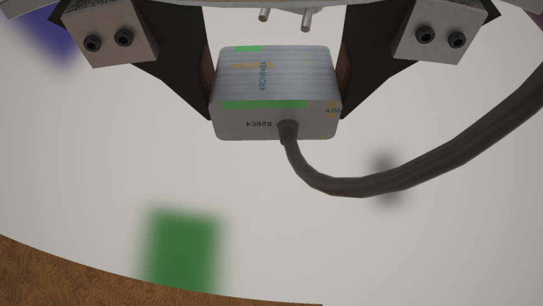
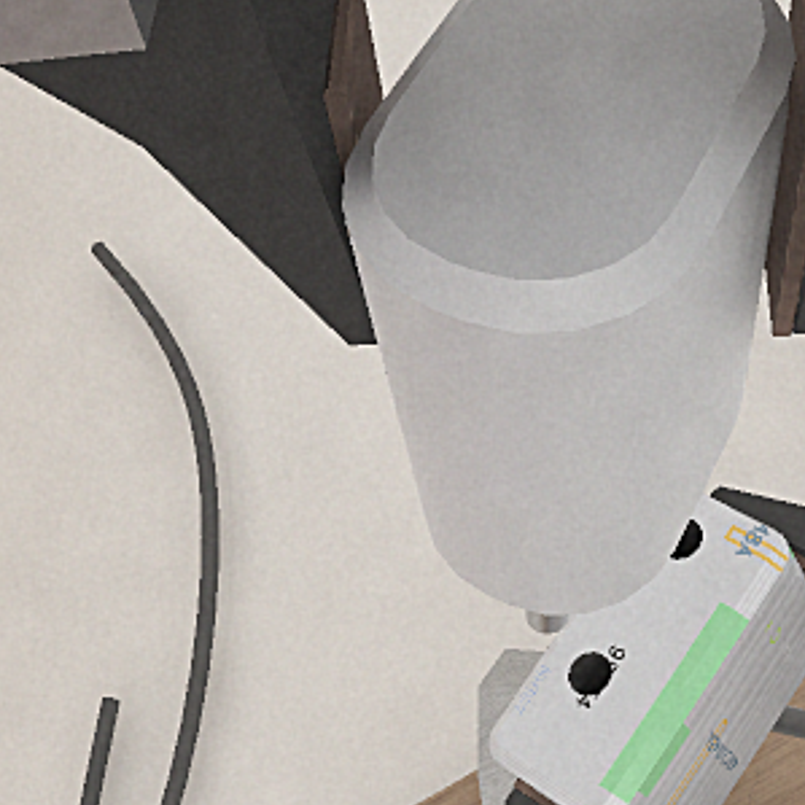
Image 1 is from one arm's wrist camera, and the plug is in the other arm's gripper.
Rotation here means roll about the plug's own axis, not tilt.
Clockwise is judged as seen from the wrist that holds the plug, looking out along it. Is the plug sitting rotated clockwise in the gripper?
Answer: yes
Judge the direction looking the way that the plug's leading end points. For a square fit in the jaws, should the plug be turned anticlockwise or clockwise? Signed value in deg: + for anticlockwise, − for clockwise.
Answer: 26
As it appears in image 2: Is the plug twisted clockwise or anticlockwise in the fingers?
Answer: clockwise
